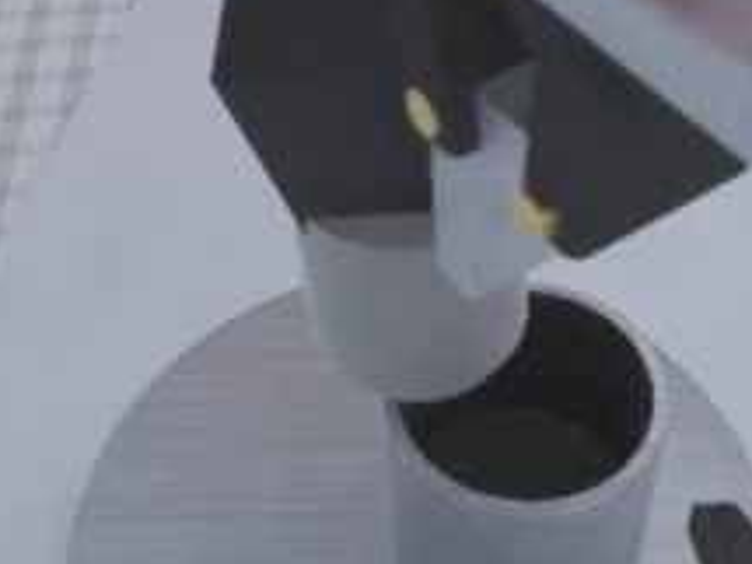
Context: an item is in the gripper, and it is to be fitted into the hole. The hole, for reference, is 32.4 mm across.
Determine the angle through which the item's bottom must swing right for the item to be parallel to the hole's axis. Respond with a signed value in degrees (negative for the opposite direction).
-1.0
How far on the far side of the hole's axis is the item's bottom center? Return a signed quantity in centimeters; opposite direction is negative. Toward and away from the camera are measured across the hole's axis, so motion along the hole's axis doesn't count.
0.8
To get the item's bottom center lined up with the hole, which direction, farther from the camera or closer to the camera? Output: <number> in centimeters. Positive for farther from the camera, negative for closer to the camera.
-0.8
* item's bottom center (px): (419, 326)
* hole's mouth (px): (524, 388)
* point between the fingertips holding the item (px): (408, 144)
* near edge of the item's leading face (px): (416, 401)
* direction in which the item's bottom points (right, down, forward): [0.08, 0.68, 0.73]
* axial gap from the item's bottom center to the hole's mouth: 0.2 cm
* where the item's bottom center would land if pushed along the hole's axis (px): (420, 336)
